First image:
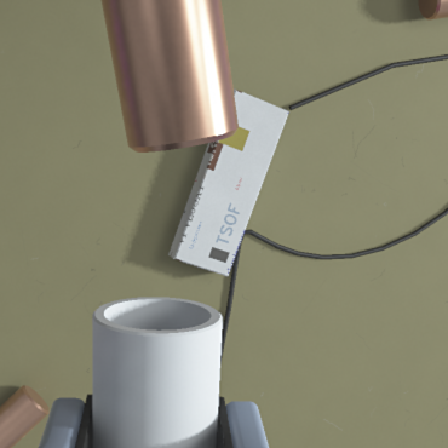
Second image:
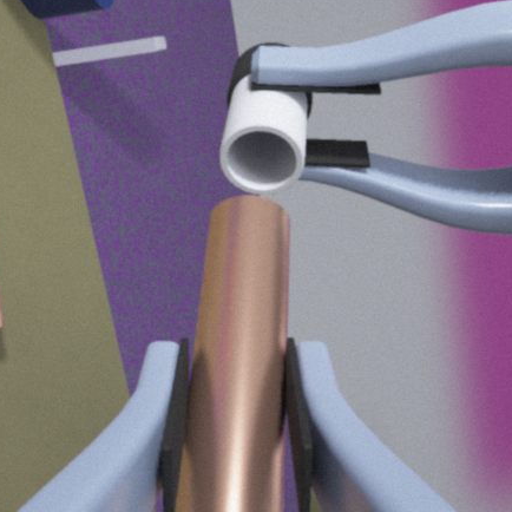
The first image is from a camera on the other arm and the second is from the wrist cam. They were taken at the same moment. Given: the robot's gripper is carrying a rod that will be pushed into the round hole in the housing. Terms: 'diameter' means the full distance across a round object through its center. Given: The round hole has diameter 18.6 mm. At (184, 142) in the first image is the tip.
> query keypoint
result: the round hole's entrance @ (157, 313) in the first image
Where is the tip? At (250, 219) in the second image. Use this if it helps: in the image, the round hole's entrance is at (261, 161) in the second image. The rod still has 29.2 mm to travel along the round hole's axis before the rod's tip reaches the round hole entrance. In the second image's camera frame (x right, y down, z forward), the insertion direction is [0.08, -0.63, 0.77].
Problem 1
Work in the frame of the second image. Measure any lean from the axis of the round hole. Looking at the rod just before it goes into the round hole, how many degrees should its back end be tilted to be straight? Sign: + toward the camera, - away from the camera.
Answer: +11°
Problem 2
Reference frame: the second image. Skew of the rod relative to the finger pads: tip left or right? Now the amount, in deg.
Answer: right, 4°
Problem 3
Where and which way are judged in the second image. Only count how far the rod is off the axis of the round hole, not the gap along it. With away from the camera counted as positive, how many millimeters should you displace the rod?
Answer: 3.7 mm
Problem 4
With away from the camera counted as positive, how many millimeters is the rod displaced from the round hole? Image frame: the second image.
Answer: -3.7 mm
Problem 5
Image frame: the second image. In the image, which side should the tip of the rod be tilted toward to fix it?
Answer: Right
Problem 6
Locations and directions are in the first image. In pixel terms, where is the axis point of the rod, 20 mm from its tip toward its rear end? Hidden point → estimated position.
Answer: (163, 13)
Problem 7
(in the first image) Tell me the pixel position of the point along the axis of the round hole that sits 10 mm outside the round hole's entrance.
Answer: (158, 257)
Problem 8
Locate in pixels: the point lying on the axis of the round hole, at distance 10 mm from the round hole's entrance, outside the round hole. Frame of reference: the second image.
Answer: (258, 183)
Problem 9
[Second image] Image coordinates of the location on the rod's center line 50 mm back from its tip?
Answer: (235, 428)
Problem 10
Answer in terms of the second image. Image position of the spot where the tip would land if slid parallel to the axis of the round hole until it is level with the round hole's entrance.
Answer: (260, 149)
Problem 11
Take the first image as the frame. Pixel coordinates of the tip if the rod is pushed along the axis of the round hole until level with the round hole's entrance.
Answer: (178, 313)
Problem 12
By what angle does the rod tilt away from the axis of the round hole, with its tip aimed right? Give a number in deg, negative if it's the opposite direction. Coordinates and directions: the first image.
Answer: 11
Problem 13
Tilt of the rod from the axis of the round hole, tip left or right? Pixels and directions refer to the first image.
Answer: right
